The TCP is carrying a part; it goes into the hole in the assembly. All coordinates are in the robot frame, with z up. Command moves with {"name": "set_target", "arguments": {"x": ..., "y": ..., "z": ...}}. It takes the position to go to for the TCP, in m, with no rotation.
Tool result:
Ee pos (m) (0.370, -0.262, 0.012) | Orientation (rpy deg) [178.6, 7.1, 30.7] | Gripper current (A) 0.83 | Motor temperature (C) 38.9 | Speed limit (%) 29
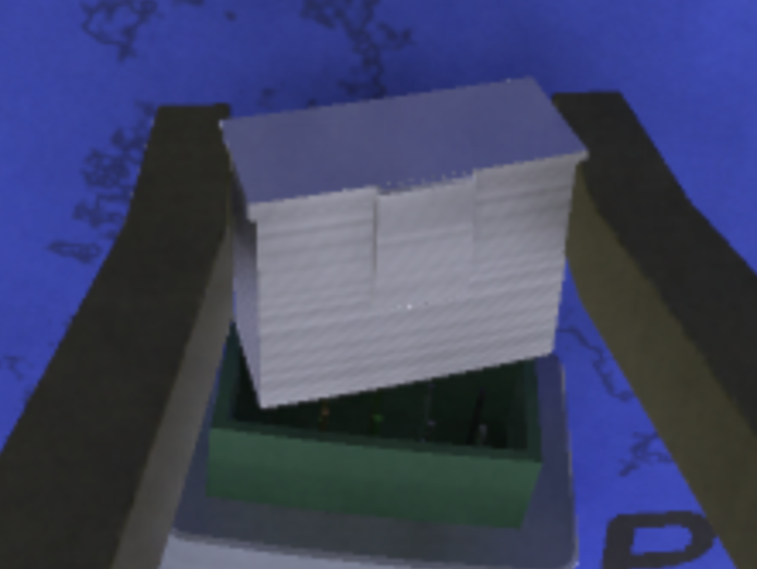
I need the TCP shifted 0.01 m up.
{"name": "set_target", "arguments": {"x": 0.370, "y": -0.262, "z": 0.022}}
